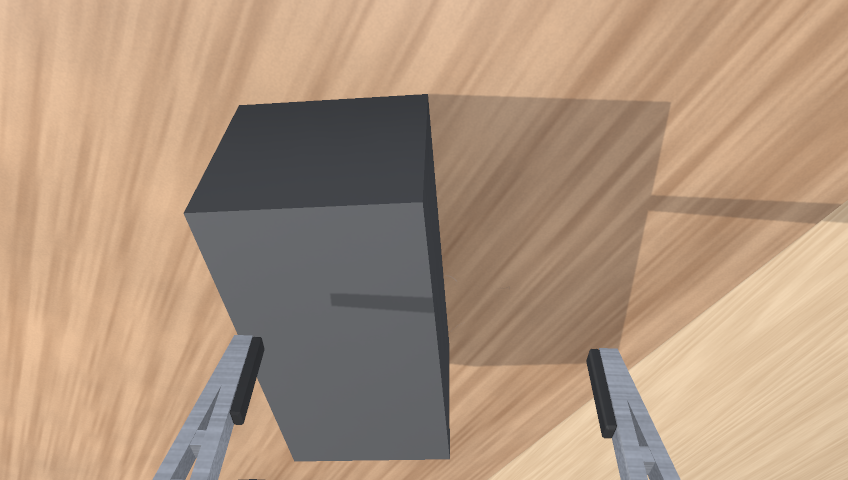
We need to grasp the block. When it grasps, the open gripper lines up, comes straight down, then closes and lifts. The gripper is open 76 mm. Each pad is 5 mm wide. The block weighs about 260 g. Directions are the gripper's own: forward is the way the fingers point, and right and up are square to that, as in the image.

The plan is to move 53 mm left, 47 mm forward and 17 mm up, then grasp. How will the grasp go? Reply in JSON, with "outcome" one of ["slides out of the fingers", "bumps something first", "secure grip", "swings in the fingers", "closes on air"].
{"outcome": "bumps something first"}

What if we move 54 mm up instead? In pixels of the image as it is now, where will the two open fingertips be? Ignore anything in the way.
(214, 146) and (650, 160)
